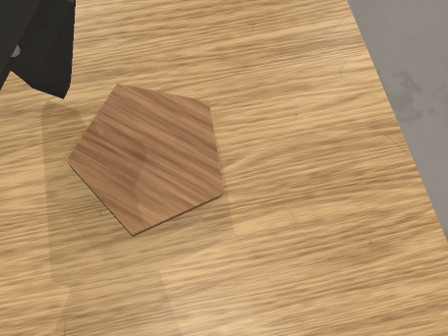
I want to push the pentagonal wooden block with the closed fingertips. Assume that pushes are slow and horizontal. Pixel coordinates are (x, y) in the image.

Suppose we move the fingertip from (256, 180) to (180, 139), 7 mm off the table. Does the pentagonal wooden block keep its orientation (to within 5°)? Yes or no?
No
